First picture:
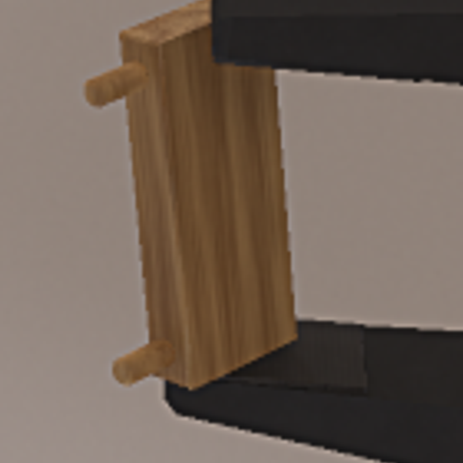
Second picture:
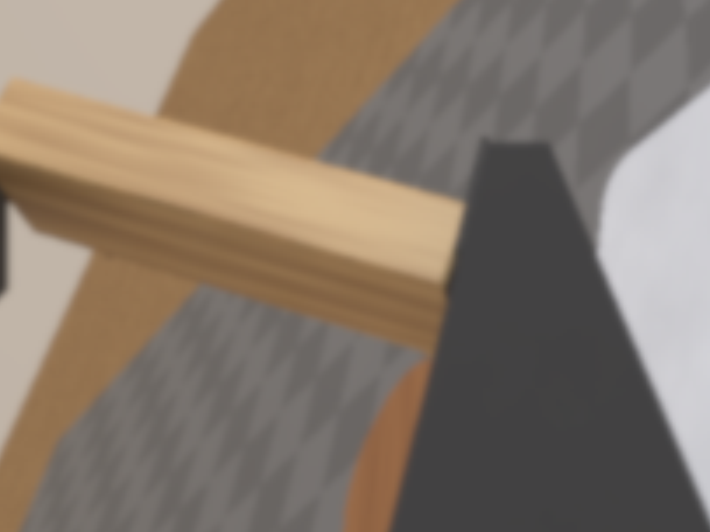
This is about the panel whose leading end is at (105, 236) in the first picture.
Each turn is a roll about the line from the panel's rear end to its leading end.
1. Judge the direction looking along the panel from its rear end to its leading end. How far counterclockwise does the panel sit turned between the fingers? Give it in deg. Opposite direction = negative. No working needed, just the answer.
-16
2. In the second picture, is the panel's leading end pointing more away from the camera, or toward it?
away
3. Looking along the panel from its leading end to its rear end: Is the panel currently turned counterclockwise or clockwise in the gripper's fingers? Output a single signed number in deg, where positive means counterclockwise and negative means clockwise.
16
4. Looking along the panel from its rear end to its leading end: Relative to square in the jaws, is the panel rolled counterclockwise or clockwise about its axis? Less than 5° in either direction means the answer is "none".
clockwise
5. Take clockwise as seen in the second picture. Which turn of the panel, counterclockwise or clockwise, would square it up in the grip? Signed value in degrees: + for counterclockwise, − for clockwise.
16
